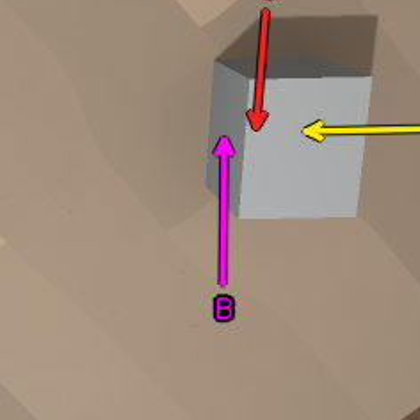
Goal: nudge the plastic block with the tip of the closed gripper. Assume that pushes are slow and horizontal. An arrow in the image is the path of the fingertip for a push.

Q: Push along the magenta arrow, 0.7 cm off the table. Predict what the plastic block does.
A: It slides, and turns clockwise by about 25° (seen from above).
